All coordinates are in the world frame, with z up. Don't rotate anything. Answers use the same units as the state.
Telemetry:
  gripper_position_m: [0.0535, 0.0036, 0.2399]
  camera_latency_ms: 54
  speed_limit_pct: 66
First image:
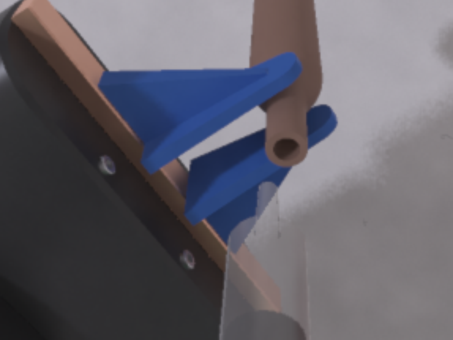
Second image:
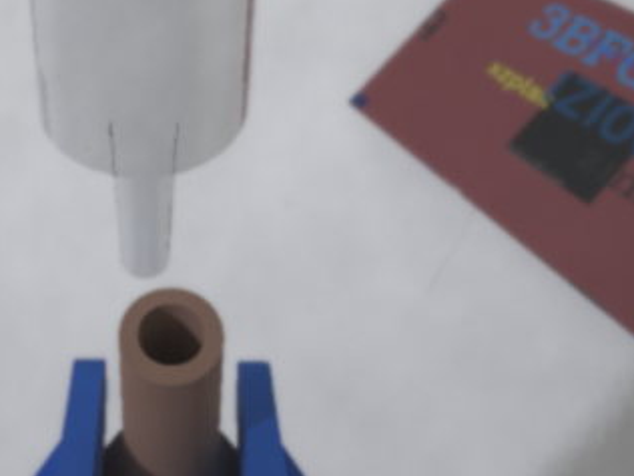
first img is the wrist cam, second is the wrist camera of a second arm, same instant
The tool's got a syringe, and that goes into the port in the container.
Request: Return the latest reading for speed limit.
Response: 66%
